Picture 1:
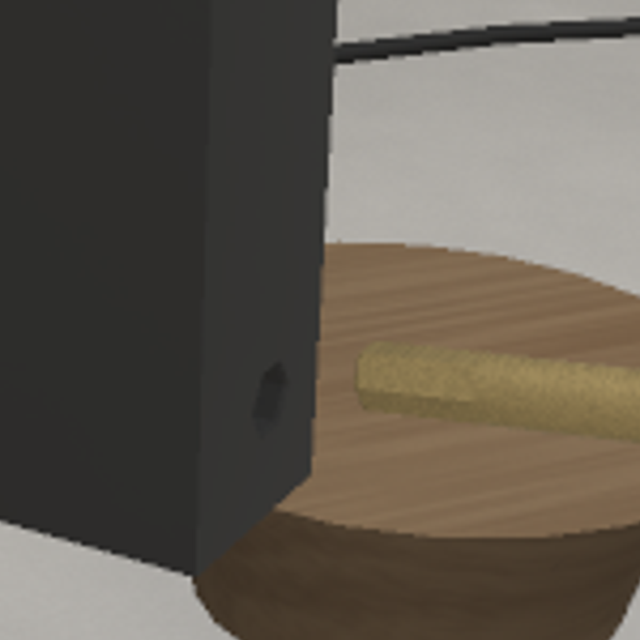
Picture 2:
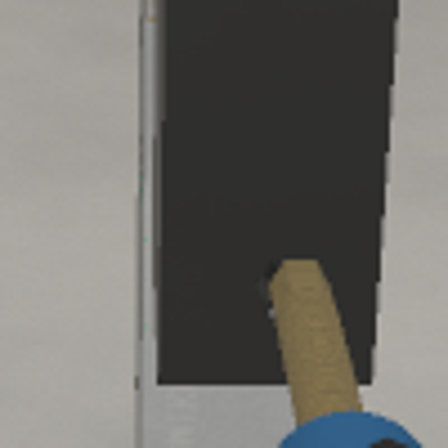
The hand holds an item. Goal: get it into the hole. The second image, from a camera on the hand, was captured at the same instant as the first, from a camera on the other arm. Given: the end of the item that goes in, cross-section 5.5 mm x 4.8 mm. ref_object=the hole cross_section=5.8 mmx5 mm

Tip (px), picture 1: (366, 375)
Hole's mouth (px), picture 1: (270, 400)
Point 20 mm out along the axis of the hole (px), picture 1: (504, 463)
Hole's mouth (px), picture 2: (287, 287)
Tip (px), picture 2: (298, 283)
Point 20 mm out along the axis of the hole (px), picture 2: (300, 384)
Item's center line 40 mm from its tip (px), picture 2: (332, 430)
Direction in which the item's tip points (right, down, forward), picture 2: [0.00, -0.45, 0.90]
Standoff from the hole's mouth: 7.8 mm
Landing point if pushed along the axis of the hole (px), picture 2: (293, 248)
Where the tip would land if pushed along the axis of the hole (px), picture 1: (275, 350)

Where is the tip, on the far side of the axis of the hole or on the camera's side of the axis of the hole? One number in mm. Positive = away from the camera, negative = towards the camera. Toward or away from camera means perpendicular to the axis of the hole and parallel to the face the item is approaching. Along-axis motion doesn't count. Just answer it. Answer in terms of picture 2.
-3.9

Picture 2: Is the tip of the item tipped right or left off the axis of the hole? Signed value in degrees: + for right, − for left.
-1

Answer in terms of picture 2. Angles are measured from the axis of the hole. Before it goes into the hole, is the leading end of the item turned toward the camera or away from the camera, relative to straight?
away

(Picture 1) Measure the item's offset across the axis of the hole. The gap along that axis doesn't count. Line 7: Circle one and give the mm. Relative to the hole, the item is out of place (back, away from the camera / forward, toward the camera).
Forward, toward the camera, 1.4 mm

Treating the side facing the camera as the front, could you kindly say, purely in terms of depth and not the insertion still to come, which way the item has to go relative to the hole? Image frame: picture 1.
Toward the back
